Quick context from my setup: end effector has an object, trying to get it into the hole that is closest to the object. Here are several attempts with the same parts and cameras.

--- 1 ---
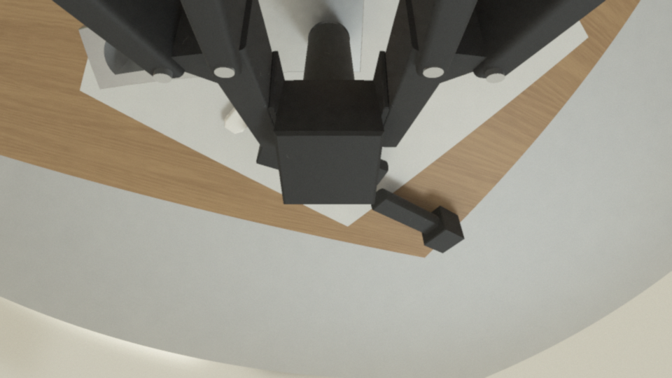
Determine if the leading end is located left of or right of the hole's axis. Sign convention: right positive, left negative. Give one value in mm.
0.0

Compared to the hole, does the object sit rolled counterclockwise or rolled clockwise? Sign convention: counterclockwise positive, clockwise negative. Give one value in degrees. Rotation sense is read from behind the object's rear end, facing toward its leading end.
0

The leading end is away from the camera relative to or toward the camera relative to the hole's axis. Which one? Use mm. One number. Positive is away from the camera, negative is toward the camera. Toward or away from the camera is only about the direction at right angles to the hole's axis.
0.0

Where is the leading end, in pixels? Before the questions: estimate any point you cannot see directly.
(328, 41)

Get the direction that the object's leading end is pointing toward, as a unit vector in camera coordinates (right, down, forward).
[0.00, -0.74, 0.67]

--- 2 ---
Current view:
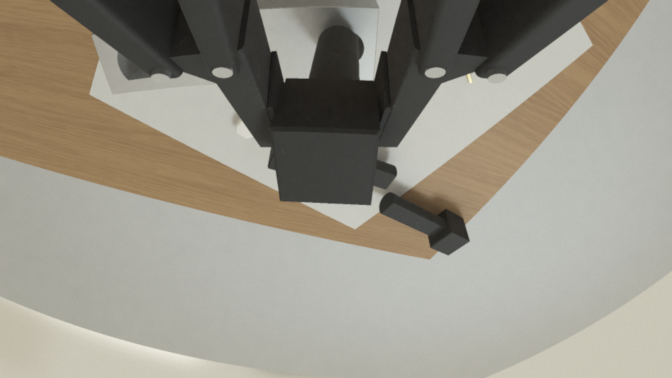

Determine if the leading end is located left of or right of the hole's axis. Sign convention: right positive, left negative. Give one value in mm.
-2.8

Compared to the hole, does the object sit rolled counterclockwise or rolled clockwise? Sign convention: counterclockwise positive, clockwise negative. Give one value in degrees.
0

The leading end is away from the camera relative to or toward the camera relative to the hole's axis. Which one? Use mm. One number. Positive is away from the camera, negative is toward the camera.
-4.6

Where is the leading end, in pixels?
(338, 43)

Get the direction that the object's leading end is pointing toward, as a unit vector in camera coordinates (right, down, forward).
[0.06, -0.72, 0.69]

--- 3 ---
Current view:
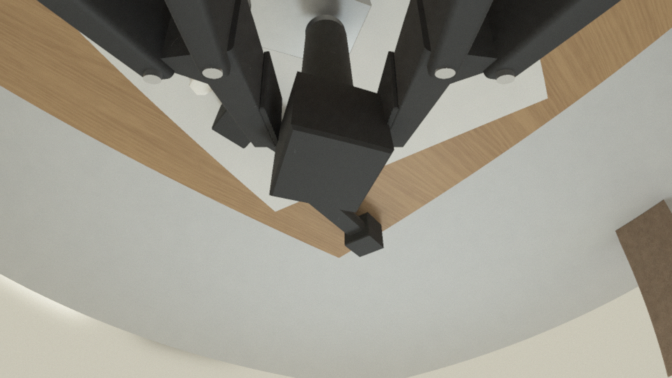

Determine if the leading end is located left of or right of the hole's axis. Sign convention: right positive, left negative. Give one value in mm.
+0.5

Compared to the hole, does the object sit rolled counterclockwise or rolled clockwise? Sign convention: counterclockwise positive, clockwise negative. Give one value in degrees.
+2

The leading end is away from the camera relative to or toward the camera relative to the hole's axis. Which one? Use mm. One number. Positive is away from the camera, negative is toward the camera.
-2.4

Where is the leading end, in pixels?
(326, 37)

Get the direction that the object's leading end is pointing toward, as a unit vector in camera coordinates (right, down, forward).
[-0.01, -0.76, 0.65]

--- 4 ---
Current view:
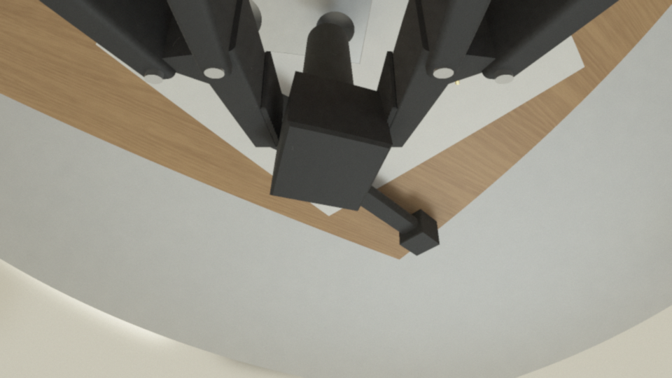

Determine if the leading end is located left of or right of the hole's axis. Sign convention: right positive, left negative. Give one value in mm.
-2.4

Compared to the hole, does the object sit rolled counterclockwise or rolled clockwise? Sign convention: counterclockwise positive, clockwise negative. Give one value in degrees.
-9

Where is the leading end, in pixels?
(327, 41)

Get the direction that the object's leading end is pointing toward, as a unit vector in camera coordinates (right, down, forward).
[0.00, -0.74, 0.67]
